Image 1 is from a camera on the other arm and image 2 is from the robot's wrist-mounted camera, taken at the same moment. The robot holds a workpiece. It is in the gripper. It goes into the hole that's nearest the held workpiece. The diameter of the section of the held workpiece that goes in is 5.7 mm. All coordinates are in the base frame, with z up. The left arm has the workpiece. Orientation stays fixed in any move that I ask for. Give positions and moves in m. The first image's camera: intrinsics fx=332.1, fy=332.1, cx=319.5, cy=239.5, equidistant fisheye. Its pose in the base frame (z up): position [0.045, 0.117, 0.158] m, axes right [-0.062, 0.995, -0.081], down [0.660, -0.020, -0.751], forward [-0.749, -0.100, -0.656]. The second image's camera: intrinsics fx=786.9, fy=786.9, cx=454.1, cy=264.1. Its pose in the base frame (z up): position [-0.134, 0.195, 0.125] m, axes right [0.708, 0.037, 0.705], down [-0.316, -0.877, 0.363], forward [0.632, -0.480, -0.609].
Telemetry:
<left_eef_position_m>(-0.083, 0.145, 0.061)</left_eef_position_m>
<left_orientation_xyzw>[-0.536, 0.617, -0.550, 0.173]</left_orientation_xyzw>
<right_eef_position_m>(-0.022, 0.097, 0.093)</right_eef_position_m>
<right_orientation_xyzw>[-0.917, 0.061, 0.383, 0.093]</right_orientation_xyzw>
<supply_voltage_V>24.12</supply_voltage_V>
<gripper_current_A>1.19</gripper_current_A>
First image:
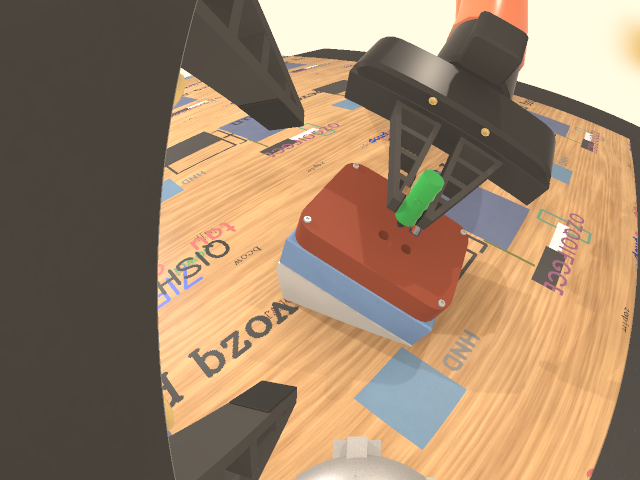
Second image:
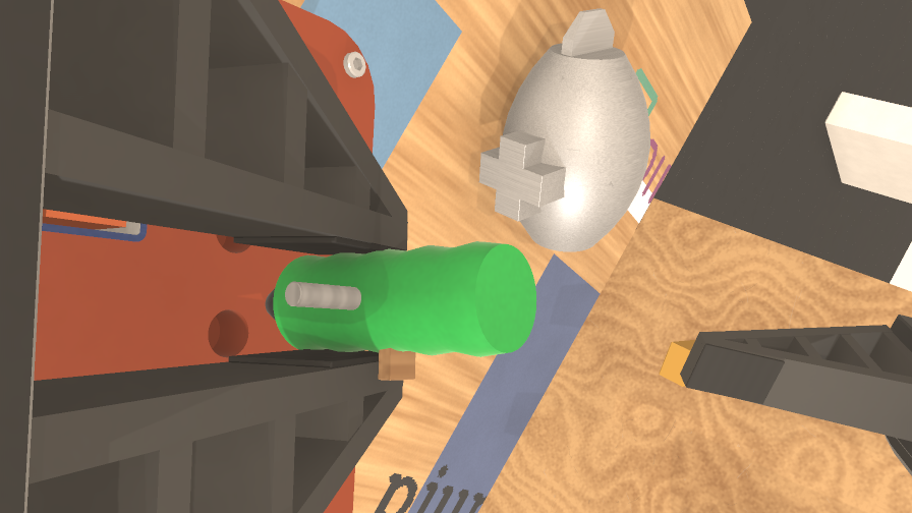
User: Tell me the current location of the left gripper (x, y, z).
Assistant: (-0.083, 0.145, 0.061)
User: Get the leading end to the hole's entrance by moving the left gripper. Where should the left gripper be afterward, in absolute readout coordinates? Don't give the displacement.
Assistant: (-0.085, 0.137, 0.052)
